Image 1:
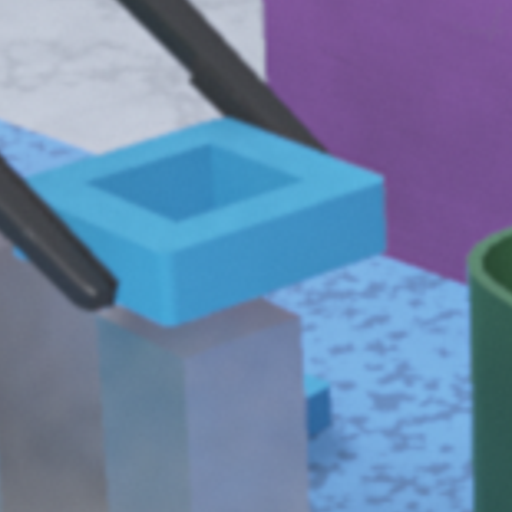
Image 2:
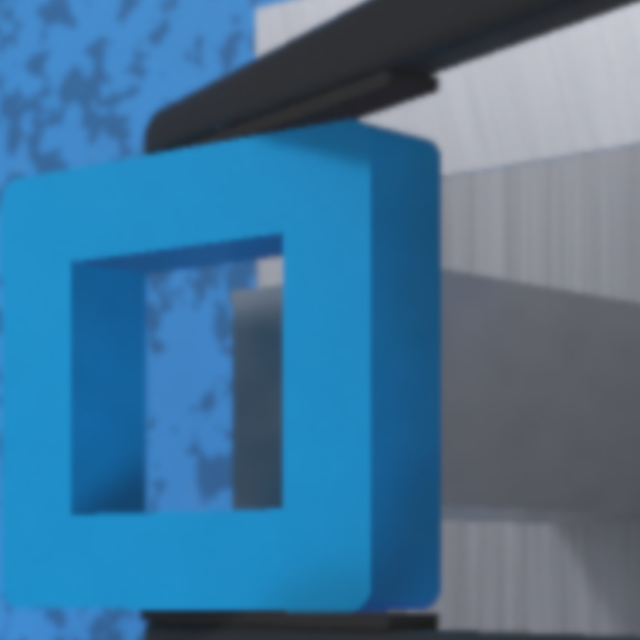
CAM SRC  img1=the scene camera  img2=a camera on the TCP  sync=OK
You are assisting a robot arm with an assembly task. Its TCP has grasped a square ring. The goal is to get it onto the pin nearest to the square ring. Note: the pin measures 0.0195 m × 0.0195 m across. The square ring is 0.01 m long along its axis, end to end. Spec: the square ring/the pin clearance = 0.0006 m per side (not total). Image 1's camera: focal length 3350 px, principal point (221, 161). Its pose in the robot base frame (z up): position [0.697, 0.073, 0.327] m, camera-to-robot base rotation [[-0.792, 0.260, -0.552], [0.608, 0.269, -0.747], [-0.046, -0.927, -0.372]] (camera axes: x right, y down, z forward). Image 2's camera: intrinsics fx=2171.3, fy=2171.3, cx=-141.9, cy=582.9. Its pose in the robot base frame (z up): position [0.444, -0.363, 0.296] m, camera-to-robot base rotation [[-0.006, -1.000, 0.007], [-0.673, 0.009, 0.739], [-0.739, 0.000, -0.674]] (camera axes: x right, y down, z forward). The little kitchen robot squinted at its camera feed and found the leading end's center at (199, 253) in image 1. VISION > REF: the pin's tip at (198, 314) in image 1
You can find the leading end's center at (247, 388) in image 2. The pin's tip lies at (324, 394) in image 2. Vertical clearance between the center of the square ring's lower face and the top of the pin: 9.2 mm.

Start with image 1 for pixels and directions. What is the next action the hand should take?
Move the square ring 1 mm to the left and 1 mm away from the viewer. Then push it straight on.
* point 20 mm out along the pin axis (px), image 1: (190, 175)
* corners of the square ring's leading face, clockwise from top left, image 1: (9, 254), (226, 184), (393, 251), (169, 329)
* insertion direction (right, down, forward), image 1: [0.05, 0.93, 0.37]
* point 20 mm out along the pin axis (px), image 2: (172, 378)
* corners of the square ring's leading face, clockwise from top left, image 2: (77, 196), (443, 135), (443, 610), (78, 606)
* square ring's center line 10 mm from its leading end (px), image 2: (172, 380)
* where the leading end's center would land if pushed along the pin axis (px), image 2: (315, 394)
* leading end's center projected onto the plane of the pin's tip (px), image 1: (202, 316)
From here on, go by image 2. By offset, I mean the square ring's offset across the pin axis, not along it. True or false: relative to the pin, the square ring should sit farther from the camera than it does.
False
